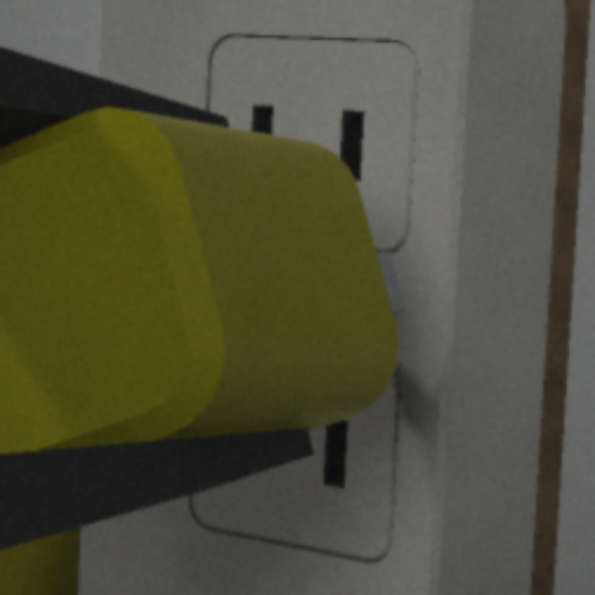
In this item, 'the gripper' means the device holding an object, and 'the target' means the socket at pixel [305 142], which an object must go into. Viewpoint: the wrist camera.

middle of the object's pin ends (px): (342, 301)
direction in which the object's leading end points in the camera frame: [0.40, 0.01, 0.91]
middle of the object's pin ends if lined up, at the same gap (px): (249, 140)
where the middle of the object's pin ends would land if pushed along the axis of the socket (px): (396, 297)
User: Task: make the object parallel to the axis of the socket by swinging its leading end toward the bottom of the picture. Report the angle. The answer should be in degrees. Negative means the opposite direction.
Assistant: -3
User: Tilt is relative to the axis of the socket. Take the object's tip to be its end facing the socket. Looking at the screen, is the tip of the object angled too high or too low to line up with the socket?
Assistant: Too low
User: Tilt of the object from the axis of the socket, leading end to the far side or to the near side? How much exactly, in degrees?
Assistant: 8° to the far side
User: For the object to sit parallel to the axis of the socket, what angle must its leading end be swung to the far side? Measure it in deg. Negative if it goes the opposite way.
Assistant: -8
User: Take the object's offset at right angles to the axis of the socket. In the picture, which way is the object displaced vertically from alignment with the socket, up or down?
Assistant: Down
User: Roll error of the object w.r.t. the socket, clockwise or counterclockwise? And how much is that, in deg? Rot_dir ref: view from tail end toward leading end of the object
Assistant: 23° counterclockwise
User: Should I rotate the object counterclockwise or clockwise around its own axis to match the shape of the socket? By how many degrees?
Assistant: 23° clockwise
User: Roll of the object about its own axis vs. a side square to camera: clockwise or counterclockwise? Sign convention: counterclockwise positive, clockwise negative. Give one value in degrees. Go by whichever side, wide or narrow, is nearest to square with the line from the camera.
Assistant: 19
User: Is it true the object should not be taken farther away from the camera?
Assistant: No
